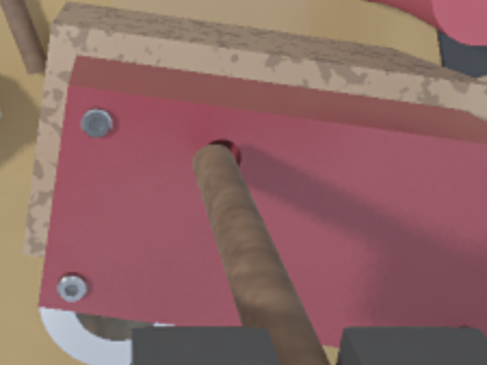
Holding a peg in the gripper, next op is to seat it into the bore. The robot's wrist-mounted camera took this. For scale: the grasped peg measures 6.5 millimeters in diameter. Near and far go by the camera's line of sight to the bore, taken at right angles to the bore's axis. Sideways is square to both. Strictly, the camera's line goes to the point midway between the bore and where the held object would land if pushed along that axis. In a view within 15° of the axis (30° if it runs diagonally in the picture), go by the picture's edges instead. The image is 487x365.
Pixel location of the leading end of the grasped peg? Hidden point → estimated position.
[213, 162]

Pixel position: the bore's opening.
[221, 158]

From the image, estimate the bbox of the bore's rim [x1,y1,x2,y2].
[200, 139, 241, 177]

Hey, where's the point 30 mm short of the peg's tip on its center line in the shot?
[277, 327]

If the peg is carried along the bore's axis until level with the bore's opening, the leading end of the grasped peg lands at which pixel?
[206, 148]

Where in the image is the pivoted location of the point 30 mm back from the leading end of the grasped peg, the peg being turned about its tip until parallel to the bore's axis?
[276, 294]

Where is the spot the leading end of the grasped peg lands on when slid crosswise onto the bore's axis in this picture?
[228, 172]

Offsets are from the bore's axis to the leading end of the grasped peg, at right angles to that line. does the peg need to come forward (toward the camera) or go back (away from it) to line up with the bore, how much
back, 3 mm

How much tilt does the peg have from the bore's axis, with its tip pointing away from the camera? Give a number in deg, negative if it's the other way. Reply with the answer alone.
-7

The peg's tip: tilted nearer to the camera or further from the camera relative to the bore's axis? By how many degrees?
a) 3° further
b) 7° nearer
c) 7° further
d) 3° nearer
b

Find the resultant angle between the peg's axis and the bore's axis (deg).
8°
